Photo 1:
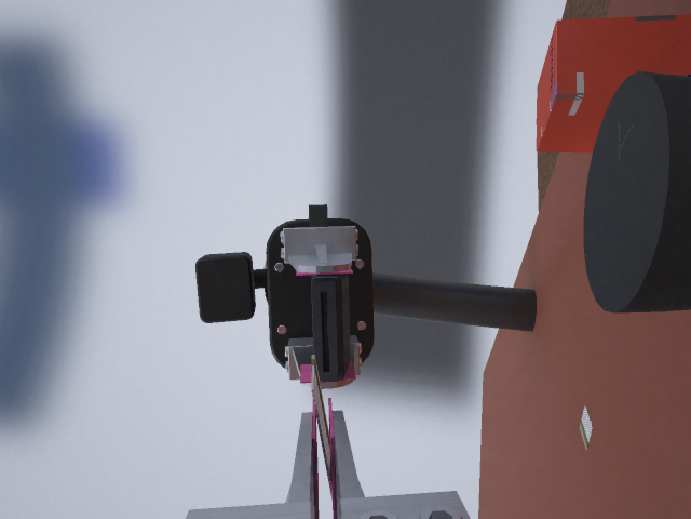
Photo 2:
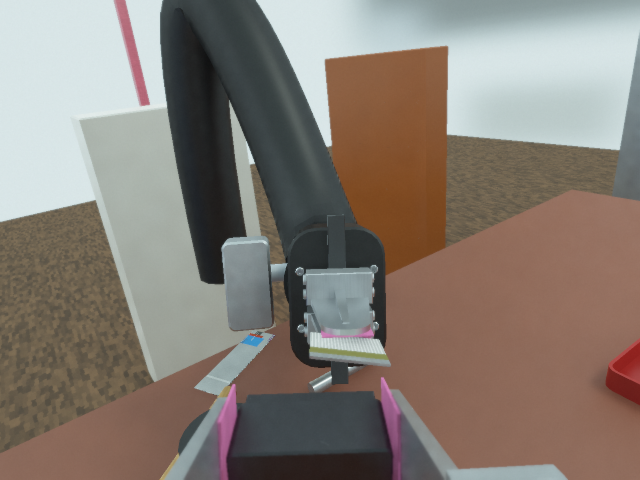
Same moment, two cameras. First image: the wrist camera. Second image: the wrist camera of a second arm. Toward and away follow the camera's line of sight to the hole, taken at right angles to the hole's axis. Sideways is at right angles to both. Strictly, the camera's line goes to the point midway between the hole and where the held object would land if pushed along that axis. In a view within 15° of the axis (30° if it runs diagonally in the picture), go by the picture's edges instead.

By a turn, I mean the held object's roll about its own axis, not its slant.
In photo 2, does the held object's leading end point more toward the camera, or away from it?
toward

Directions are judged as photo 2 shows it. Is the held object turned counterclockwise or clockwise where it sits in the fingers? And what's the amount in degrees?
8 deg clockwise

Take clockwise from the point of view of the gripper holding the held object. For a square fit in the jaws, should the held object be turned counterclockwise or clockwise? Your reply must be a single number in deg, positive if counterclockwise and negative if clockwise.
-8

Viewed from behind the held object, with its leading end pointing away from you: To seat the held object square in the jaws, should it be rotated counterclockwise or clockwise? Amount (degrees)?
8 deg clockwise
